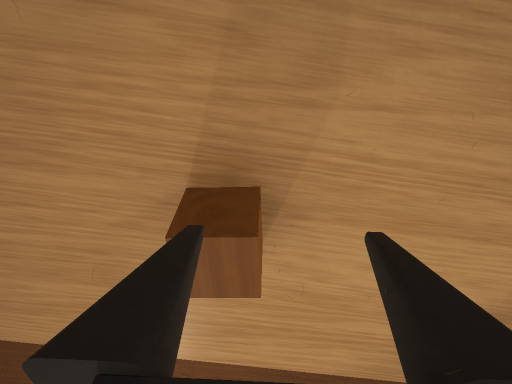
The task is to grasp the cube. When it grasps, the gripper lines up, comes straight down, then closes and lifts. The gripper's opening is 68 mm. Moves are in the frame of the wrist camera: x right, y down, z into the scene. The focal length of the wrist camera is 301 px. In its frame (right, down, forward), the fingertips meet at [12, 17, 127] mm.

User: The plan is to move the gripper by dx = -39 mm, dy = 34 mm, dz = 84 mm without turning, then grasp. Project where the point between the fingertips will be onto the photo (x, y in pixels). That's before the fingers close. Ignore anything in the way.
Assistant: [217, 264]

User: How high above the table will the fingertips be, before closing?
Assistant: 57 mm

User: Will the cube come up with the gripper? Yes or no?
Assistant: Yes

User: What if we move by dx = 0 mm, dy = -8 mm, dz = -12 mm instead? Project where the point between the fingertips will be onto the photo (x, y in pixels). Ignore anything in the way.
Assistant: [286, 215]

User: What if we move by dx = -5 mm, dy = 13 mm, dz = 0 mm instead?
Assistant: [272, 262]

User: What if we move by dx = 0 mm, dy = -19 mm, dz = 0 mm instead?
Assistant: [284, 188]

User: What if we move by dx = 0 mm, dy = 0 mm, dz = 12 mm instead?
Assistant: [281, 229]
